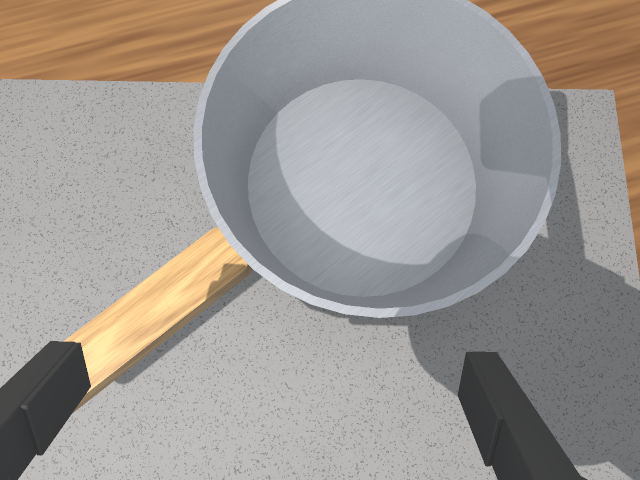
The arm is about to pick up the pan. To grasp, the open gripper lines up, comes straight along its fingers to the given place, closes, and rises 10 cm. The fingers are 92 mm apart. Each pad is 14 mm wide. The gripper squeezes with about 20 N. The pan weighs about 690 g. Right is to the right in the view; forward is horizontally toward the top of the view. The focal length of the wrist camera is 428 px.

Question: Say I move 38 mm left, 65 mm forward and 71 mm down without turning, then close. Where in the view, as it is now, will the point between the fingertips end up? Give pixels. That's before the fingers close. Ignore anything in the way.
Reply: (206, 201)

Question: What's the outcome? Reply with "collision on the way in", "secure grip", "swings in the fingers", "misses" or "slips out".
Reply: swings in the fingers

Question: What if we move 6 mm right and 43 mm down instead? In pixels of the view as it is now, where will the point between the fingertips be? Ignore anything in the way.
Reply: (304, 357)

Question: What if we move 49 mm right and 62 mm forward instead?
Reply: (457, 135)
